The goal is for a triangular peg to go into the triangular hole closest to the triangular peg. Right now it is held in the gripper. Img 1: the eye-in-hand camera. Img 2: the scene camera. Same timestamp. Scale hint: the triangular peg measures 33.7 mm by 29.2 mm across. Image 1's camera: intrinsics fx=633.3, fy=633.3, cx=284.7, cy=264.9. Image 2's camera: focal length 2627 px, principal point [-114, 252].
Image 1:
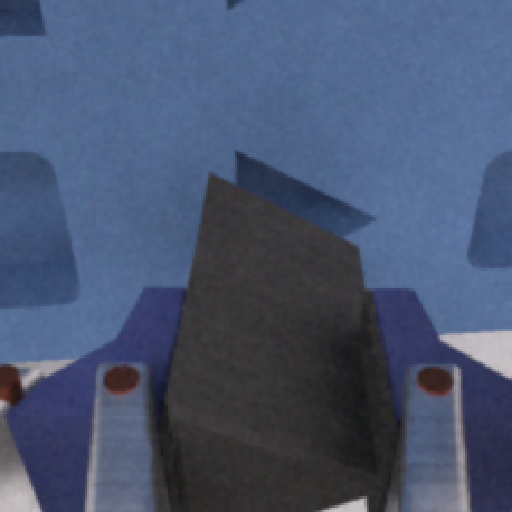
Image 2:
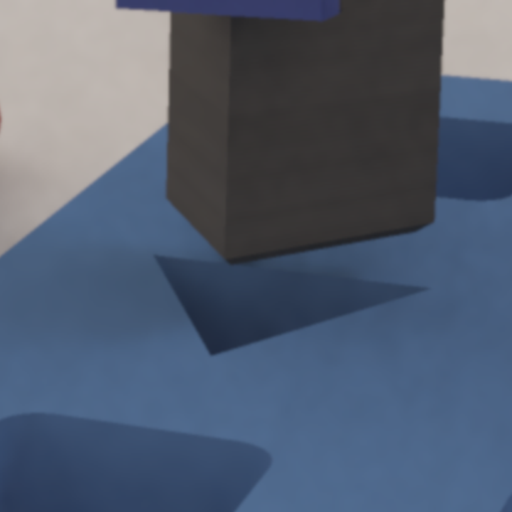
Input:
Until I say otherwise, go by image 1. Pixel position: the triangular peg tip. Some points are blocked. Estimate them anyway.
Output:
[262, 242]

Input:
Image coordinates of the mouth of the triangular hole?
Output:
[285, 223]

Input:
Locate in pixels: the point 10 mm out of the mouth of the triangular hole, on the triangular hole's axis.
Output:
[290, 249]

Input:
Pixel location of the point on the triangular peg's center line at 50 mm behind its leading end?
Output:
[254, 444]

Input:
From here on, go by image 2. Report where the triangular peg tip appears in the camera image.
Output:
[274, 235]

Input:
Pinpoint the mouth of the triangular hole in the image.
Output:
[264, 298]

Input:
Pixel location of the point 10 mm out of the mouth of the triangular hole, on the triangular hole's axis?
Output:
[266, 217]

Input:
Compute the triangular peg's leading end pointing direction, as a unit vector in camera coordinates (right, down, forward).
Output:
[0.00, 0.97, 0.22]

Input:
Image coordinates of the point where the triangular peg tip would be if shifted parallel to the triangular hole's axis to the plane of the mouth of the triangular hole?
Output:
[273, 283]

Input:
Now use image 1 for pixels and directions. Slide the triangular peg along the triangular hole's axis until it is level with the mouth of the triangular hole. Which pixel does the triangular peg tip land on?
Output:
[260, 227]

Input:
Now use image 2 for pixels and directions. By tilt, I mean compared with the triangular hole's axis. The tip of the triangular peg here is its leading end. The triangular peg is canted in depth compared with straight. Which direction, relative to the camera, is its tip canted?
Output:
Toward the camera

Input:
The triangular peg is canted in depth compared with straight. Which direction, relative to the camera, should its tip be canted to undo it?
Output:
Away from the camera

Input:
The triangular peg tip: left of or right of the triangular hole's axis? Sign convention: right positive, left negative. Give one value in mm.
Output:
1

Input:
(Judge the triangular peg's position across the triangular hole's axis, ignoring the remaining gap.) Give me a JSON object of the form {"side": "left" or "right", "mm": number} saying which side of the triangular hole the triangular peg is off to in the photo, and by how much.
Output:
{"side": "right", "mm": 1}

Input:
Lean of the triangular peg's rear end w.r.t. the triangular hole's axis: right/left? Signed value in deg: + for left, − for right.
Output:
-1

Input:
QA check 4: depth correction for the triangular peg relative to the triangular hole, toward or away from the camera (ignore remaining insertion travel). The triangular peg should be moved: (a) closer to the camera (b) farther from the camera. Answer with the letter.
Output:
a

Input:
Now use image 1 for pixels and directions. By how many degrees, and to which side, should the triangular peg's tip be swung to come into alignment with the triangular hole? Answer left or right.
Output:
6 degrees, left
